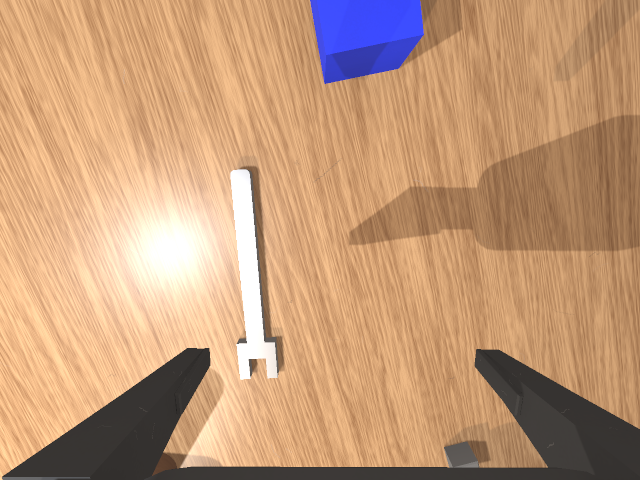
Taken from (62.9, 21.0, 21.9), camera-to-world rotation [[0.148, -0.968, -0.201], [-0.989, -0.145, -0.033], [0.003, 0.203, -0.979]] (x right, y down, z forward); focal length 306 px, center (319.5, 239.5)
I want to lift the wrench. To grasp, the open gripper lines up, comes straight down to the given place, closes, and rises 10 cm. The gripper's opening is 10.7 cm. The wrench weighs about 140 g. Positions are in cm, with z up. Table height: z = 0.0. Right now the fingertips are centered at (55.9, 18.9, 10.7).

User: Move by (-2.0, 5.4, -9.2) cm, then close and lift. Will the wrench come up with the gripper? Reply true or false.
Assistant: false

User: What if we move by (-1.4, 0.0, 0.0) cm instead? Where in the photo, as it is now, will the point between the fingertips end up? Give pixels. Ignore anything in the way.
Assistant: (337, 386)

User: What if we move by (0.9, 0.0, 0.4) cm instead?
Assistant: (347, 341)

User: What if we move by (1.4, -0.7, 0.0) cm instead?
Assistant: (366, 327)

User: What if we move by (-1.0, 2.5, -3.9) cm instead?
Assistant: (287, 325)

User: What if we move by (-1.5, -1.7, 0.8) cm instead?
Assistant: (380, 408)

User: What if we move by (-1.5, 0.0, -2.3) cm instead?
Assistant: (334, 357)

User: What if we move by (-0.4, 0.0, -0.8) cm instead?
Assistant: (339, 354)
